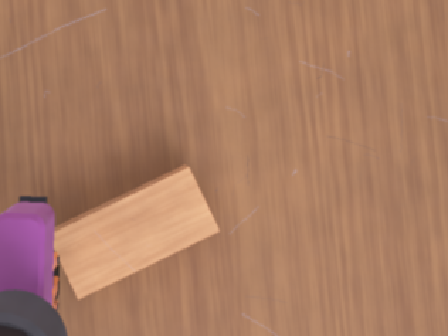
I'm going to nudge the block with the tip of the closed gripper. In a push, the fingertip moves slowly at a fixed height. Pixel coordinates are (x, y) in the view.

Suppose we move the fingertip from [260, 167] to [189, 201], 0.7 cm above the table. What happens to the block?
It slides along with almost no turn.
